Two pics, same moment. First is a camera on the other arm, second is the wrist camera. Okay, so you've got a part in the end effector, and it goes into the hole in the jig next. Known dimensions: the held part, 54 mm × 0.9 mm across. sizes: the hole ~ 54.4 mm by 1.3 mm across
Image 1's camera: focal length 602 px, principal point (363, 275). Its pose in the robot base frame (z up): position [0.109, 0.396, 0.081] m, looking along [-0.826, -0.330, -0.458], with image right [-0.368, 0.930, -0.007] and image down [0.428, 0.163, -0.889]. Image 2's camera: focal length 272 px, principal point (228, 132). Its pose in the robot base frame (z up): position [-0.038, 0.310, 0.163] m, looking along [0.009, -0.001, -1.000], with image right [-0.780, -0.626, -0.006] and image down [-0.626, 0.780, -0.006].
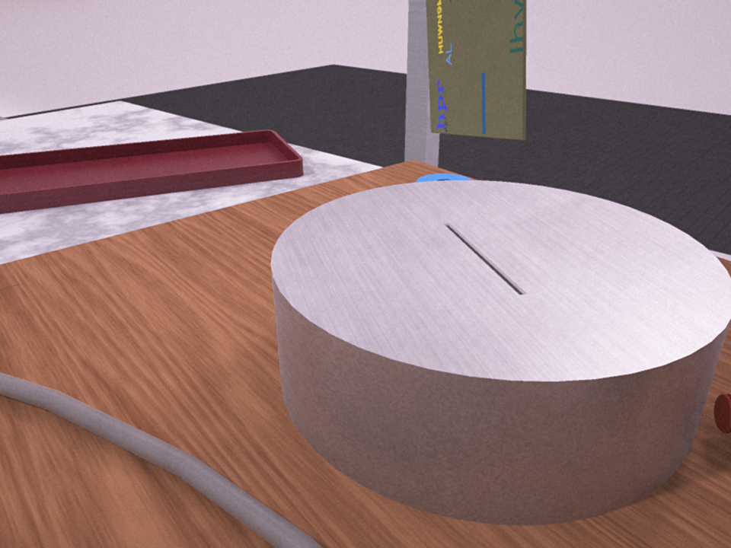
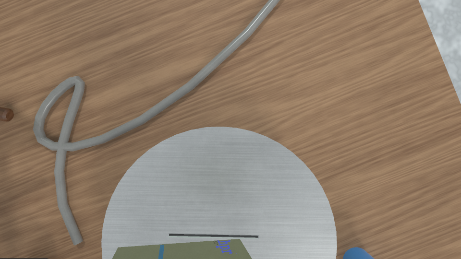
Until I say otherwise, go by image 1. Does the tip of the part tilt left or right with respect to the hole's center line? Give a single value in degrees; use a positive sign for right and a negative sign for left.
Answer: 6

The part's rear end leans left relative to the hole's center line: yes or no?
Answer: Yes

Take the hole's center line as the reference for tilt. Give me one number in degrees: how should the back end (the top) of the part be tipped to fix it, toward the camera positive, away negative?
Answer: +10°

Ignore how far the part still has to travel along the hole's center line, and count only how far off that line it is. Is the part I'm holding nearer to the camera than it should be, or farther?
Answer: It's nearer than it should be.

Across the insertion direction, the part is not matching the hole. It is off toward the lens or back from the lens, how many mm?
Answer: Toward the lens, 16.3 mm.

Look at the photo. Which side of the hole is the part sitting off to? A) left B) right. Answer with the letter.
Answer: A
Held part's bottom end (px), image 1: (471, 135)
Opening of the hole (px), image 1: (480, 254)
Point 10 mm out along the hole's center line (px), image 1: (482, 226)
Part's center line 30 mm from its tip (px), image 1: (468, 15)
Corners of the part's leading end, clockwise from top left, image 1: (432, 132), (435, 132), (522, 140), (519, 140)
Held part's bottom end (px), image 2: (181, 243)
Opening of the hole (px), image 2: (213, 236)
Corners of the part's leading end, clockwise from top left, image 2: (121, 246), (236, 238), (236, 240), (121, 248)
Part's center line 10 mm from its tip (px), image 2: (181, 253)
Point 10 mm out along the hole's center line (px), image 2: (212, 242)
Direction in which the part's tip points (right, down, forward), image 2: [-0.19, 0.01, 0.98]
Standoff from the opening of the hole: 42.5 mm
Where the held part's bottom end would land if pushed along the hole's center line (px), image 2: (194, 215)
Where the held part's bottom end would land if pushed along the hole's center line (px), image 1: (460, 275)

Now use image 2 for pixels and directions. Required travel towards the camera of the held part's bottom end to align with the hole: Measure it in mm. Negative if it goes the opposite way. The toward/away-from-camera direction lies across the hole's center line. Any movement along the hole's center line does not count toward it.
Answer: -8.8

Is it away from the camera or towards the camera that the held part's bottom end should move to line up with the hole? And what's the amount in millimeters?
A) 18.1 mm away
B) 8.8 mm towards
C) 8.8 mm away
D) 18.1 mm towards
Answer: C

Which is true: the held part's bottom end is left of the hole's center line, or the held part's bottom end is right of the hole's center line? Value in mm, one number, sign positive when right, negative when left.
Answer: -14.8

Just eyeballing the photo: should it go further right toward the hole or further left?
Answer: It should go further right.
